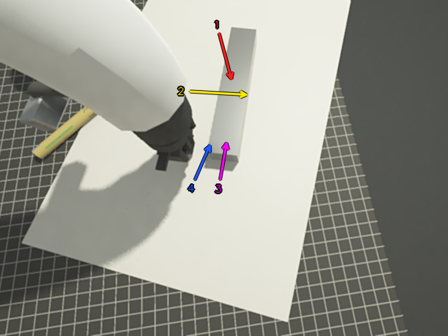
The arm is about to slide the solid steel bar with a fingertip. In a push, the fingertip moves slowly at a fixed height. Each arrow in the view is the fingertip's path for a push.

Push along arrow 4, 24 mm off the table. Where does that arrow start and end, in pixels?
From [195, 179] to [209, 145]

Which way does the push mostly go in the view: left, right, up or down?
up

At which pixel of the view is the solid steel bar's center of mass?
[234, 90]

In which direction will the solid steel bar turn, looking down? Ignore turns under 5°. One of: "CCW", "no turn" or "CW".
no turn
